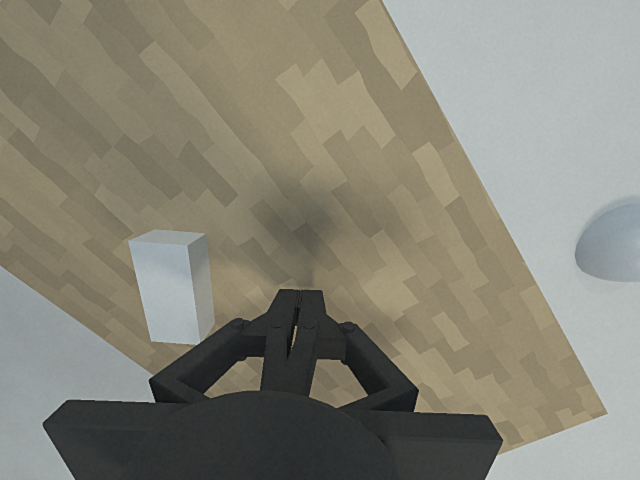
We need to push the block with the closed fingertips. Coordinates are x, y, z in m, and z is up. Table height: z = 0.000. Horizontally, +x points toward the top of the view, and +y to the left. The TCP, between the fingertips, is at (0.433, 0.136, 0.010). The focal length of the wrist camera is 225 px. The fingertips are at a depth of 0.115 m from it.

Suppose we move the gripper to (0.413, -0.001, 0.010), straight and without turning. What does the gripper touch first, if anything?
Nothing

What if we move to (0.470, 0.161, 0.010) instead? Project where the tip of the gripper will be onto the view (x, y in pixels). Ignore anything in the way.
(242, 230)

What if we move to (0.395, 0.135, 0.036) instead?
(298, 401)

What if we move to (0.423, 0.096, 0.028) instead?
(386, 342)

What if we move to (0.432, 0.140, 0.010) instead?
(292, 300)

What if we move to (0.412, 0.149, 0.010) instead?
(277, 331)
